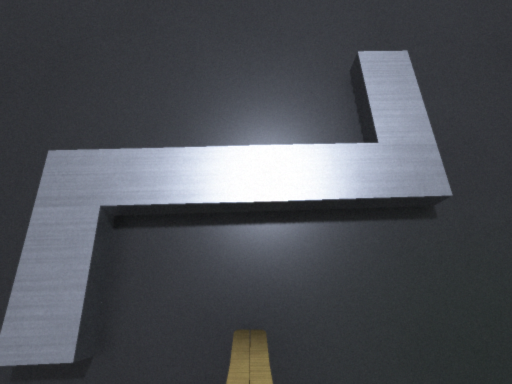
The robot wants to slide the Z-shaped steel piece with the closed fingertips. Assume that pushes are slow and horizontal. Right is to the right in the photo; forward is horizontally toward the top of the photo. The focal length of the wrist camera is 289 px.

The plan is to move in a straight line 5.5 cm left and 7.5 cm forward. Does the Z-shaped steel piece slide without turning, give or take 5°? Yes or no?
No

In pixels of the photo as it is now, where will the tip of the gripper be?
[116, 129]

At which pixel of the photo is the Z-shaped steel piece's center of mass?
[247, 179]

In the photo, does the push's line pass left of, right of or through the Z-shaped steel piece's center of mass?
Left of it

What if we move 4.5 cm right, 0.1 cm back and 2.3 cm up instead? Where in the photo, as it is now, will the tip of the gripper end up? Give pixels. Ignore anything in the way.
[437, 345]
